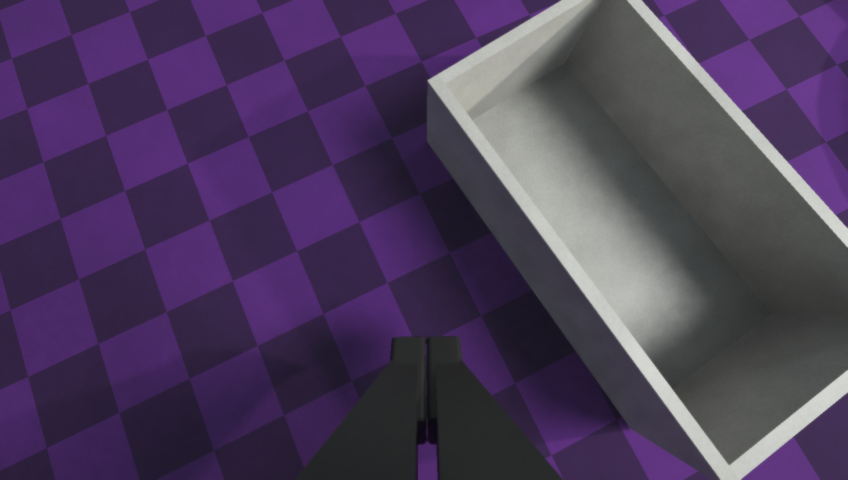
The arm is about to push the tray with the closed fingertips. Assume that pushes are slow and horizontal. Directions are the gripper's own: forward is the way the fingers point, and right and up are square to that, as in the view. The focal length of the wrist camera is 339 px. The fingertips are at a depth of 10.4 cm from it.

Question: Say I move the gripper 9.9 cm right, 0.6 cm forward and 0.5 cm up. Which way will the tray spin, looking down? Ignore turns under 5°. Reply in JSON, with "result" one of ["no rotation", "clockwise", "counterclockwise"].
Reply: {"result": "counterclockwise"}
